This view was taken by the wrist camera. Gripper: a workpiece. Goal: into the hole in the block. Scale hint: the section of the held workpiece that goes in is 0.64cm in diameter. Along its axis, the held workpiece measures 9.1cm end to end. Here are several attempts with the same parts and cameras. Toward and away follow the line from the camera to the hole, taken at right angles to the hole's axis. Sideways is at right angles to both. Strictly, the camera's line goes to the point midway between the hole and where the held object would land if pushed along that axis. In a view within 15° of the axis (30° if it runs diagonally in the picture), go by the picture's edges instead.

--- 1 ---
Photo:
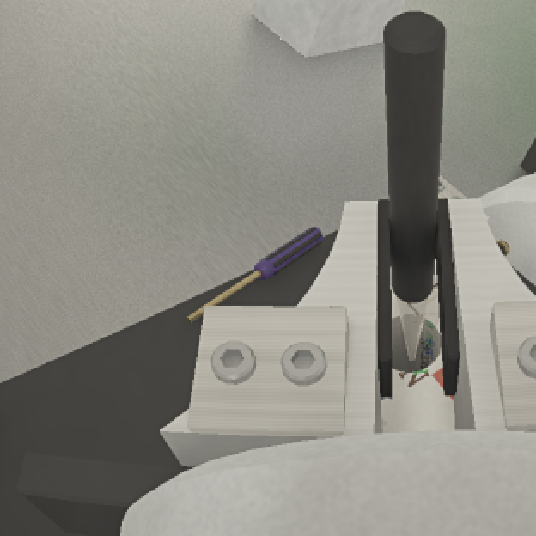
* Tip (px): [412, 358]
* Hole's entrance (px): [408, 342]
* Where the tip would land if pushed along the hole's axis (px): [412, 359]

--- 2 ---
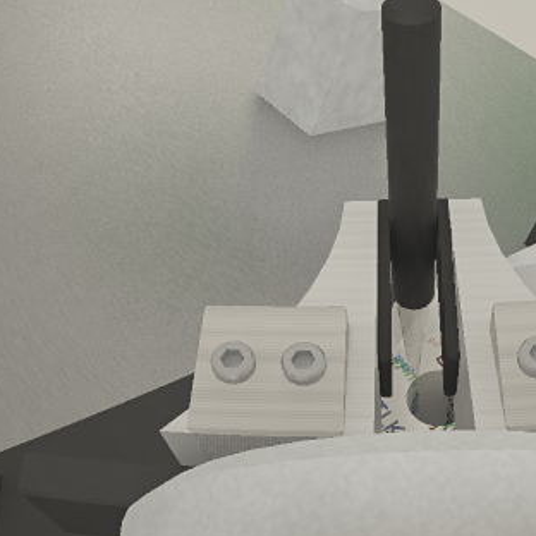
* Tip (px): [414, 379]
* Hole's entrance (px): [438, 397]
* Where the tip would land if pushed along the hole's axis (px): [414, 398]

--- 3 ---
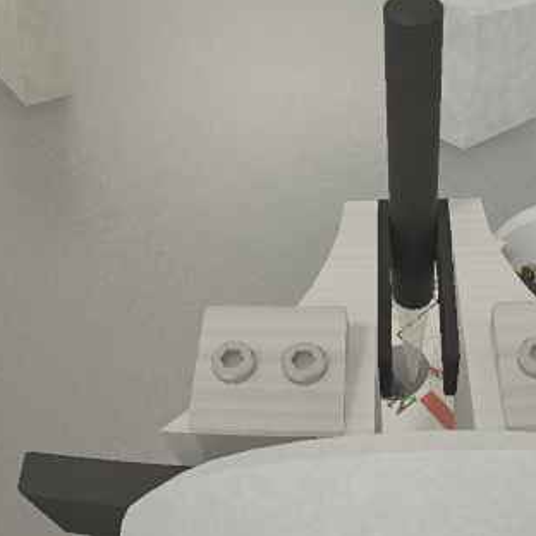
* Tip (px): [412, 378]
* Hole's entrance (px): [397, 372]
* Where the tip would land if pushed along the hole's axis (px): [416, 383]

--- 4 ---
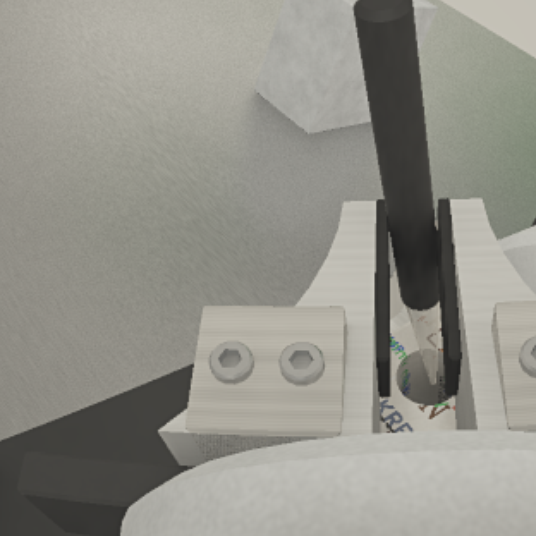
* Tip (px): [433, 382]
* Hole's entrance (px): [428, 376]
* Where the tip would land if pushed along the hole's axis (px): [432, 390]

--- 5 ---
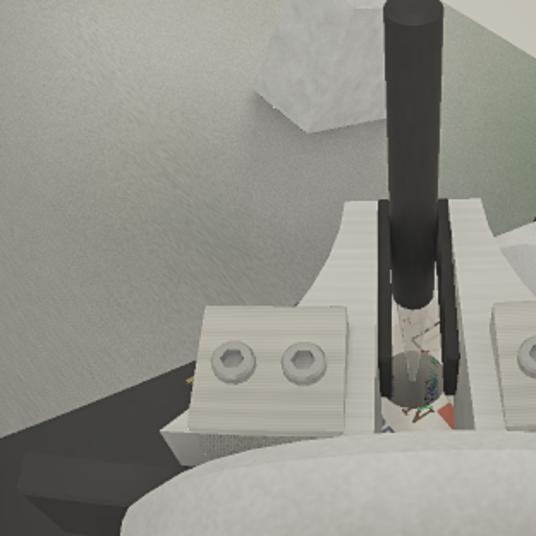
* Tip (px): [412, 378]
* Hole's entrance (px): [412, 379]
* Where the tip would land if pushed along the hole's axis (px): [412, 379]
